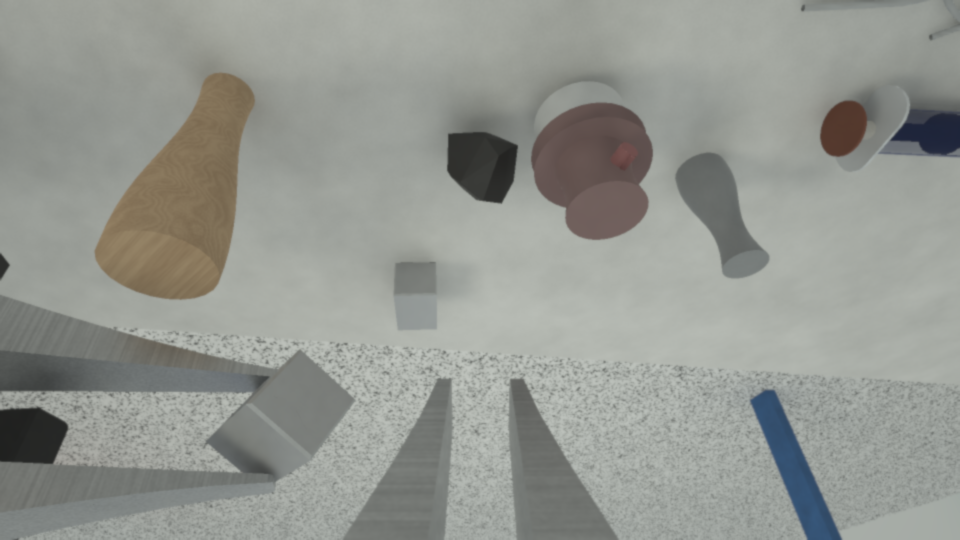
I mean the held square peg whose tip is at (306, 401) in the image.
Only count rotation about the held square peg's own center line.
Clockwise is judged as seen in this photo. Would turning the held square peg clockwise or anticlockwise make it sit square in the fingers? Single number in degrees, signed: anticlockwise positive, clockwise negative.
30
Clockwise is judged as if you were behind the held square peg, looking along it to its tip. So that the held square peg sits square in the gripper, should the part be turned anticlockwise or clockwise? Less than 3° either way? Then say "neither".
clockwise
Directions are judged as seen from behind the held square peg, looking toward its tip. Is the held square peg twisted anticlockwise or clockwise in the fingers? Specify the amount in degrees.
30° anticlockwise
